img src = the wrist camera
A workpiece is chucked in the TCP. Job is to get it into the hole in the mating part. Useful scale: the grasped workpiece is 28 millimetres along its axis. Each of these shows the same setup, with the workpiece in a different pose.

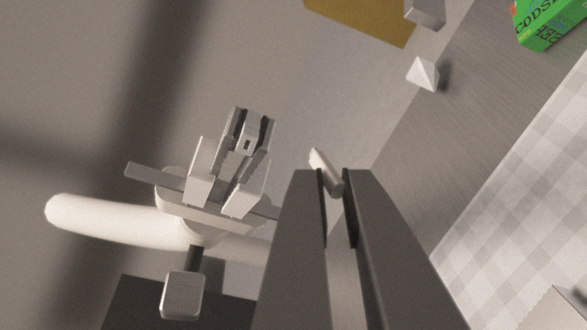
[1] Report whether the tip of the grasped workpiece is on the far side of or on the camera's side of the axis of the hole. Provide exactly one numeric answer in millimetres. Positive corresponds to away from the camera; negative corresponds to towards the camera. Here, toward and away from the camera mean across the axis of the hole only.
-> -4.7
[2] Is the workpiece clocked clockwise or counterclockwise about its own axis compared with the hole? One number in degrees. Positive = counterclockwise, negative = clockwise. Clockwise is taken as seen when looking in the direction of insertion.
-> -1
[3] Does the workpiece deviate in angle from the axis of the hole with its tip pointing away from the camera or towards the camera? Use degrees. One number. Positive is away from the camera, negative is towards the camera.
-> 2
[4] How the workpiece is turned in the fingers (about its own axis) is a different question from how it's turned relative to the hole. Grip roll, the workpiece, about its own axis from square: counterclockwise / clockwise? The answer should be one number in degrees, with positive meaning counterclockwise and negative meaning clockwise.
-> -22
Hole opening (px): (246, 145)
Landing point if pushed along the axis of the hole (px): (311, 139)
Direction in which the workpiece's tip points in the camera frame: [-0.29, -0.52, 0.80]

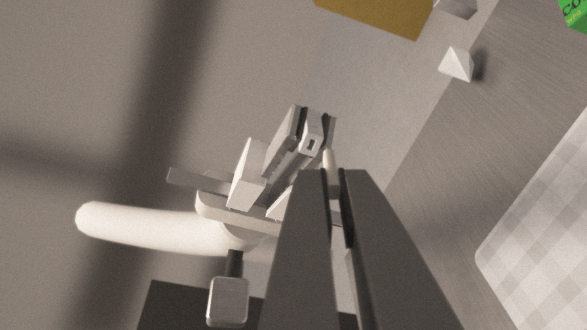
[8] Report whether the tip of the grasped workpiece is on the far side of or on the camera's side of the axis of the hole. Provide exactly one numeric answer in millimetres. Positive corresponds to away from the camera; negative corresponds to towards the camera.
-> 2.9
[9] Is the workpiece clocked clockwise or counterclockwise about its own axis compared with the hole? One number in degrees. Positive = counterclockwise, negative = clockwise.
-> 19
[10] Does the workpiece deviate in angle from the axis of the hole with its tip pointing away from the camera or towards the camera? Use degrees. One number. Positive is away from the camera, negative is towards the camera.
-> 0
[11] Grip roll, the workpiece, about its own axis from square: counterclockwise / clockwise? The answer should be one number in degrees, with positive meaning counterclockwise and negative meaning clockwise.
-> 0
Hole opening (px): (311, 145)
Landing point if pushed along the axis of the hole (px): (327, 149)
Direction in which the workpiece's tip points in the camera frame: [0.00, -0.56, 0.83]

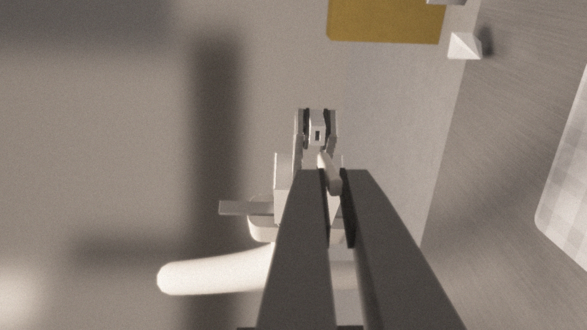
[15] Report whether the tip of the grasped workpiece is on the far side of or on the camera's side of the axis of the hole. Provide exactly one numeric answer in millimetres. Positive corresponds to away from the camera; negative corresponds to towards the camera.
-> -3.0
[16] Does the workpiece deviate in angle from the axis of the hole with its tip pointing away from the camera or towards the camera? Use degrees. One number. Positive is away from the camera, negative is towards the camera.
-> 2
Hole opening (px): (317, 136)
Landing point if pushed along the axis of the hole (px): (317, 130)
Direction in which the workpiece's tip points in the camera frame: [-0.12, -0.42, 0.90]

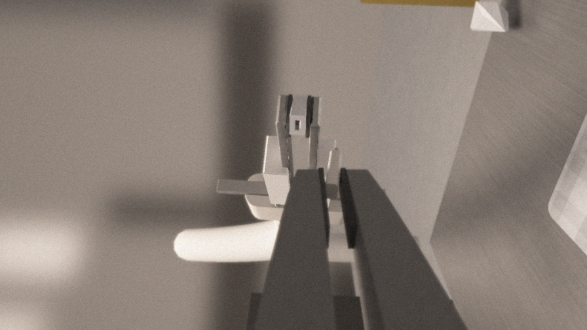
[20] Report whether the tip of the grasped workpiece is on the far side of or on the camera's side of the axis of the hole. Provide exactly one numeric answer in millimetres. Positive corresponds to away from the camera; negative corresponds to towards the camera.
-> -0.6
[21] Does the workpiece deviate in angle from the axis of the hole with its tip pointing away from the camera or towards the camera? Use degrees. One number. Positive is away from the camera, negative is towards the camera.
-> 1
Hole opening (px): (297, 125)
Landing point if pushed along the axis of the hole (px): (335, 126)
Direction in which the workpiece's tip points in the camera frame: [0.16, -0.53, 0.84]

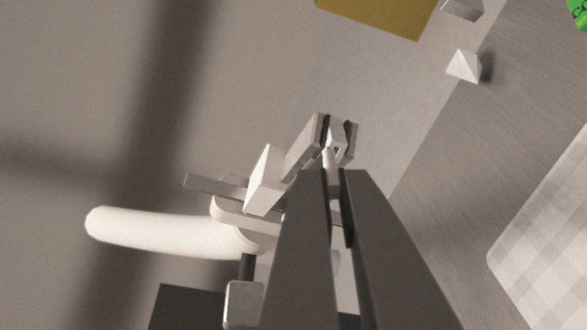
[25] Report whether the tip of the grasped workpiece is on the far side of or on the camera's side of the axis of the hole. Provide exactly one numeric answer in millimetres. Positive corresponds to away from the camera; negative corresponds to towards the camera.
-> -2.4
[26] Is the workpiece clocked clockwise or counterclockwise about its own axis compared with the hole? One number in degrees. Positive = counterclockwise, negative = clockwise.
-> 18
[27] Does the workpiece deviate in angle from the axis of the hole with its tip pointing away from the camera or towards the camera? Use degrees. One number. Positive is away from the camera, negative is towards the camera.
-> 0
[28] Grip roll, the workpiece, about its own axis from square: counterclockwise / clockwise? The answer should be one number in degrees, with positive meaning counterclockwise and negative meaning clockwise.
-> 0
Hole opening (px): (335, 152)
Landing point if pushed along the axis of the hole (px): (327, 148)
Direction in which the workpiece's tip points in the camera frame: [0.00, -0.56, 0.83]

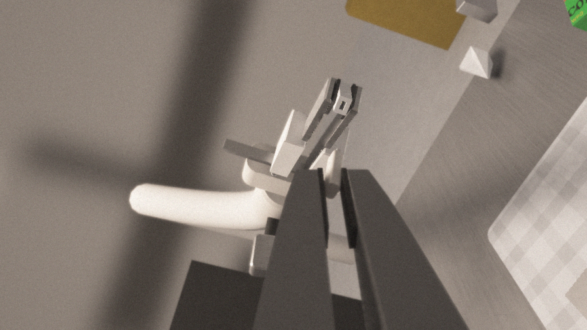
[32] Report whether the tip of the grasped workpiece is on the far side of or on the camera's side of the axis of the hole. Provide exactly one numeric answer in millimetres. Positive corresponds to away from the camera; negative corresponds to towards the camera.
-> -5.8
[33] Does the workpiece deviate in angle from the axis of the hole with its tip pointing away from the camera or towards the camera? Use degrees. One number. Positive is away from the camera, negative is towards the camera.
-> 2
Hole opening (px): (342, 105)
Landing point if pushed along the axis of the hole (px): (335, 96)
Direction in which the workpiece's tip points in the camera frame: [0.16, -0.51, 0.84]

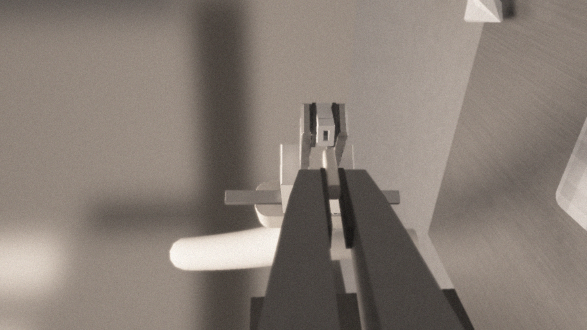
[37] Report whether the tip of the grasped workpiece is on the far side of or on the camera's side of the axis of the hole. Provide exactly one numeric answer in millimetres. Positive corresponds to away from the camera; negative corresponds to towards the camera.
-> 0.0
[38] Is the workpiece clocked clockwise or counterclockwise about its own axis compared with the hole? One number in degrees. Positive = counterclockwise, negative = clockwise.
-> 0
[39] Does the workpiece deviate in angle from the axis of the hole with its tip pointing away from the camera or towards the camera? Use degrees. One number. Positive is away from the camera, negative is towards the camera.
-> 0
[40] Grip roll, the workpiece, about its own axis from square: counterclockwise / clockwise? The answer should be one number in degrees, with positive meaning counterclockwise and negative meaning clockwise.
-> 0
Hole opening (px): (325, 135)
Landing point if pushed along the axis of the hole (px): (325, 135)
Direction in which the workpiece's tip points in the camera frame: [0.00, -0.56, 0.83]
